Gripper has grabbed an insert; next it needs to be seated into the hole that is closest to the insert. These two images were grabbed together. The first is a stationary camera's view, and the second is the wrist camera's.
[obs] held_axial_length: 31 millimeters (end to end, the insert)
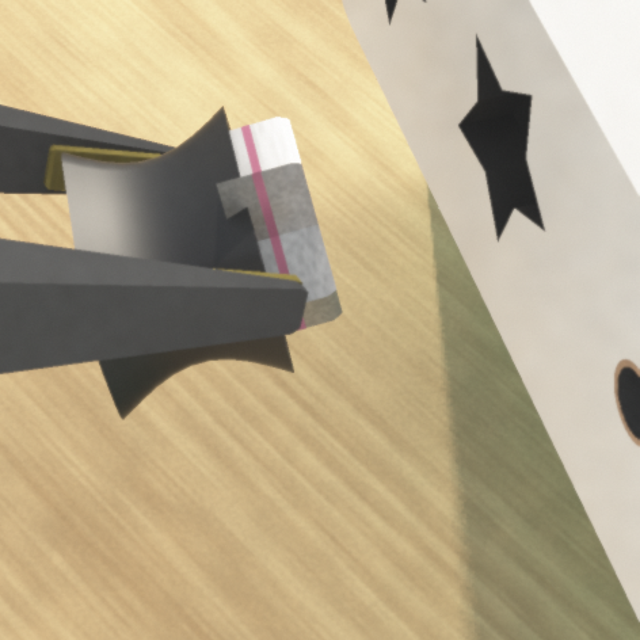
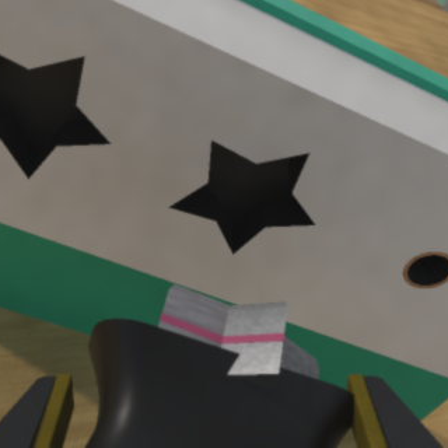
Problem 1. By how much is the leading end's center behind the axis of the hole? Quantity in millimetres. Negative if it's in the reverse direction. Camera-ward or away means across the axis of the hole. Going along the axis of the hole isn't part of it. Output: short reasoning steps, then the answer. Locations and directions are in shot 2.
Shot 2: leading end at (232, 331), hole at (247, 198)
Shot 1: leading end at (316, 219), hole at (500, 145)
Let g be the gap along the axis, d the offset away from shot 2's camera, and s the offset to the right in shot 2
s ≈ -4.0 mm
In shot 2 it looks 21.1 mm out along the axis: 0.66 g + 0.75 d + 0.02 s = 21.1
In shot 1 it looks 25.3 mm out along the axis: 0.94 g + 0.12 d - 0.33 s = 25.3
Solving: g = 24.7 mm, d = 6.5 mm
=> +6.5
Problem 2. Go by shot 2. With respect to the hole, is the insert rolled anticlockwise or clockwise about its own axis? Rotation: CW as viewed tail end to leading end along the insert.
Anticlockwise
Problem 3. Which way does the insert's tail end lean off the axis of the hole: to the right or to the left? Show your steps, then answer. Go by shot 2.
Leading end at (232, 331)
10 mm back along its center line: (219, 392)
If it were straight, that would be at (234, 388)
The difference has a component of 14.7 px to the left
At about 6.7 px/mm, that's 14.7 / 6.7 = 2.2 mm
Its tail end leans asin(2.2 / 10) = 13° that way, so its leading end points to the right
=> Left
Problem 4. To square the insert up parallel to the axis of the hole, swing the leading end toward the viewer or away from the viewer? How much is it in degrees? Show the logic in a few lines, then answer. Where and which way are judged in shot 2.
If it were straight, the insert would be seen about 53° from end-on
It's seen about 63° from end-on
Its tail end leans 63 - 53 = 10° away from the viewer, so its leading end points toward the viewer
=> 10° away
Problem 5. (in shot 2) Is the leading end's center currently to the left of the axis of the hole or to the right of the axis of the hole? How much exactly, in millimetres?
4.0 mm left
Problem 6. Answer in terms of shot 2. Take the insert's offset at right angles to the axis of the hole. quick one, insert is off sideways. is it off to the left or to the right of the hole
to the left
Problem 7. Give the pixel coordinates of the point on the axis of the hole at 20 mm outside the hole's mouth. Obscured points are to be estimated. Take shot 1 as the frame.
(357, 176)
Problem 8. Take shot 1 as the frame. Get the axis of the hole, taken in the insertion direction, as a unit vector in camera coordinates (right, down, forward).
[0.97, -0.21, 0.14]
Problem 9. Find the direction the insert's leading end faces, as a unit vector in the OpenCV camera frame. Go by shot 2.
[0.21, -0.67, 0.71]
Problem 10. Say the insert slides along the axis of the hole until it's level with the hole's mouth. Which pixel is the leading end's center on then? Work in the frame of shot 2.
(228, 223)
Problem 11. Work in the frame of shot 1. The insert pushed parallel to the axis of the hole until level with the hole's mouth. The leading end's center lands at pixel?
(492, 181)
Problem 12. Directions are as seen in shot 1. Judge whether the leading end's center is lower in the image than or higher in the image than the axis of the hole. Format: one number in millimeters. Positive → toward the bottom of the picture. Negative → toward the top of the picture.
+4.4
